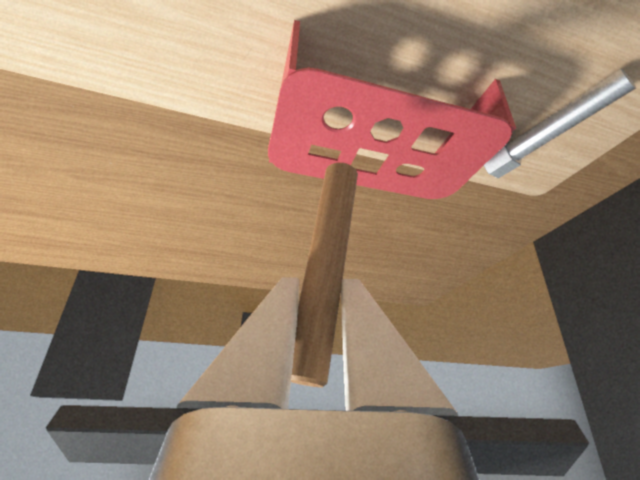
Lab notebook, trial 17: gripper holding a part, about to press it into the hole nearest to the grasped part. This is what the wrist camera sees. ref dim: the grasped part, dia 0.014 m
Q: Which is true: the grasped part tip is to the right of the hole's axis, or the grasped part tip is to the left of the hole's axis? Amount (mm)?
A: 1.5 mm right
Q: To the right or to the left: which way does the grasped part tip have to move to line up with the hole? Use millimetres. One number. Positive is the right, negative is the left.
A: -1.5
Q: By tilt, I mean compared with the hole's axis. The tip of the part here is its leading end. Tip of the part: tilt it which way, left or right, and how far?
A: 8° to the left
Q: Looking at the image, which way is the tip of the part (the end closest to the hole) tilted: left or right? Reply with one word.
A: right
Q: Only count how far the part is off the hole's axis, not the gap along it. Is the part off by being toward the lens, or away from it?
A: Toward the lens, 4.7 mm.
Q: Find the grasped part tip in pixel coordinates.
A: [342, 171]
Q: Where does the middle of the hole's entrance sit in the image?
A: [338, 119]
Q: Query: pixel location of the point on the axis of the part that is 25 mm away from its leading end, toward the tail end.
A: [333, 220]
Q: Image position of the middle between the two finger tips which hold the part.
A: [320, 285]
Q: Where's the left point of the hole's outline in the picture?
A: [323, 120]
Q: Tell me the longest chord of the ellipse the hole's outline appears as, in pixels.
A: 29
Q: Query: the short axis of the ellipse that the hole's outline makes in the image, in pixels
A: 23
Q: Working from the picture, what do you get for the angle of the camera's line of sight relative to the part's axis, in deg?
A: 50
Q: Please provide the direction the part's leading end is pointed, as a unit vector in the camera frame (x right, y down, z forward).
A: [0.17, -0.87, 0.47]
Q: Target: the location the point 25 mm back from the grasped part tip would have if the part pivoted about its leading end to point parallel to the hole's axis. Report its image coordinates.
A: [342, 220]
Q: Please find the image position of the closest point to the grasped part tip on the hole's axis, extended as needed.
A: [338, 178]
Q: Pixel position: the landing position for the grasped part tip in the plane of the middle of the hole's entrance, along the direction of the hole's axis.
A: [341, 112]
